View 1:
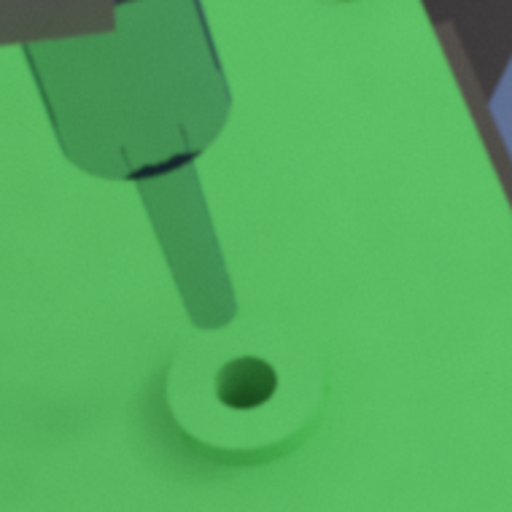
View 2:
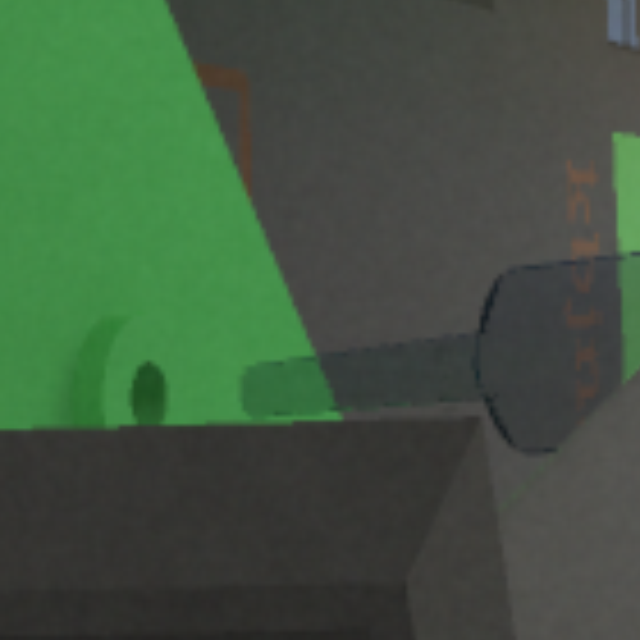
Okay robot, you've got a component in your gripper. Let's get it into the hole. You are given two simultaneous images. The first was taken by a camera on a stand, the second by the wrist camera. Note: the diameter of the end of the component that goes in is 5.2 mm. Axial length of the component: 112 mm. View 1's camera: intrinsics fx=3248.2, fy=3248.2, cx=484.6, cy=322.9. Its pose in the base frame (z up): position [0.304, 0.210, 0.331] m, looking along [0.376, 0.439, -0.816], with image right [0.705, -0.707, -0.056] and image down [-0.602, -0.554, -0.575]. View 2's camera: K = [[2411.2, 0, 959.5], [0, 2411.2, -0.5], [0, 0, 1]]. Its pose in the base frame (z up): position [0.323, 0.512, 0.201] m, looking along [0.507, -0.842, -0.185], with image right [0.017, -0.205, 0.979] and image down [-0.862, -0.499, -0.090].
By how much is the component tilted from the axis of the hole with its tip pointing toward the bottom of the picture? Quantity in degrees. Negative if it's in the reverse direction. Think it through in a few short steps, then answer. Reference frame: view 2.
Tip at (255, 391)
30 mm back along its center line: (594, 352)
If it were straight, that would be at (617, 367)
The difference has a component of 16.5 px toward the top of the picture
At about 13.32 px/mm, that's 16.5 / 13.32 = 1.2 mm
Its back end leans asin(1.2 / 30) = 2° that way, so its tip points toward the bottom of the picture
Final answer: 2
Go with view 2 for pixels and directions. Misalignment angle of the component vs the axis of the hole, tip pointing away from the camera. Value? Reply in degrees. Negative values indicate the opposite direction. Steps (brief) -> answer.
Tip at (255, 391)
30 mm back along its center line: (594, 352)
If it were straight, that would be at (617, 367)
The difference has a component of 18.3 px nearer to the camera
At about 4.47 px/mm, that's 18.3 / 4.47 = 4.1 mm
Its back end leans asin(4.1 / 30) = 8° that way, so its tip points further from the camera
Final answer: 8
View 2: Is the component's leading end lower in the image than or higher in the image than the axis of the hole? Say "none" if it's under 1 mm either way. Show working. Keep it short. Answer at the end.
Tip at (255, 391), hole at (149, 397)
Gap along the axis ≈ 10.0 mm
Pushed straight in, it lands at (138, 398)
Its miss has a component of 0.8 px toward the bottom of the picture
Scale that way ≈ 12.64 px/mm
Offset = 0.8 / 12.64 = 0.1 mm
Final answer: none
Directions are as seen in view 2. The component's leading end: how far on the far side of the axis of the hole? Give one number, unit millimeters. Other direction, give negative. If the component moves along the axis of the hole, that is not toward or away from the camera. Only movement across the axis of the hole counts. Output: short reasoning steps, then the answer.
View 2: tip at (255, 391), hole at (149, 397)
View 1: tip at (213, 311), hole at (245, 382)
Let g be the gap along the axis, d the offset away from view 2's camera, and s the offset downward in view 2
s ≈ 0.1 mm
In view 2 it looks 7.9 mm out along the axis: 0.87 g + 0.5 d = 7.9
In view 1 it looks -1.4 mm across the axis (right is positive): 0.83 d - 0.56 s = -1.4
Solving: g = 10.0 mm, d = -1.6 mm
Final answer: -1.6
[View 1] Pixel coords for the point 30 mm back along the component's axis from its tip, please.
(125, 63)
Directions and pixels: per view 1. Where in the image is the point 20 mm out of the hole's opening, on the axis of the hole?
(217, 246)
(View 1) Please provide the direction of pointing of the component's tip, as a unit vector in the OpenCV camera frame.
[0.17, 0.64, 0.75]
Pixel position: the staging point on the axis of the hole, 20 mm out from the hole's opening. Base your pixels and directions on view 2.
(381, 382)
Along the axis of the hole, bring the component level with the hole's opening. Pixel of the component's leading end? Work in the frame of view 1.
(228, 378)
